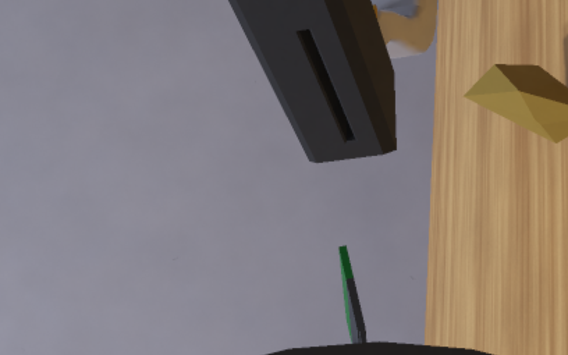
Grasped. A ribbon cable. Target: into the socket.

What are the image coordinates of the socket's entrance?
(329, 91)
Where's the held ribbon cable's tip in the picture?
(346, 285)
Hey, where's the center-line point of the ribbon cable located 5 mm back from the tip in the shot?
(354, 323)
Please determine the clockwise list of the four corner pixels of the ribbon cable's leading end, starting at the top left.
(338, 247), (346, 245), (352, 317), (346, 319)
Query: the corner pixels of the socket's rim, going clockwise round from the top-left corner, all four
(298, 32), (309, 30), (355, 141), (346, 142)
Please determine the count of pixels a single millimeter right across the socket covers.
7.7
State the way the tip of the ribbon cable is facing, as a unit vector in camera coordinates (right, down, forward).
[-0.21, -0.84, 0.51]
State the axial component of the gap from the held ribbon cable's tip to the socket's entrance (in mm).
23 mm
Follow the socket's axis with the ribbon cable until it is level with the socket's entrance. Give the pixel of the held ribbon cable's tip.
(347, 130)
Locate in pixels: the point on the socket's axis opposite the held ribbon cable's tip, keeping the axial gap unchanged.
(326, 251)
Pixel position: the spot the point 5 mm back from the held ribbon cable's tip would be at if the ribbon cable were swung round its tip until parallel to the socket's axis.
(346, 323)
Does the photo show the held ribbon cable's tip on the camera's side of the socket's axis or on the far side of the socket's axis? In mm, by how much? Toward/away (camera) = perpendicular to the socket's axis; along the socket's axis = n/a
Far side, 9 mm
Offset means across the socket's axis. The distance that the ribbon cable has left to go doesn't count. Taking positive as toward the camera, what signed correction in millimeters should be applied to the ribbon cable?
+9 mm
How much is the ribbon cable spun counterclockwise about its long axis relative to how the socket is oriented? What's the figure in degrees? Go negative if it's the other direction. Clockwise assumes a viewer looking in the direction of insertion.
-11
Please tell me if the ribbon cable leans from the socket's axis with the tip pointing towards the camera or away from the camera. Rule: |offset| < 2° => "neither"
Towards
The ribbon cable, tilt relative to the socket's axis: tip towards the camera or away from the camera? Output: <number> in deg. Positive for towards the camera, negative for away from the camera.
3
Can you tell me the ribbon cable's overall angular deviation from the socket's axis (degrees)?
13°
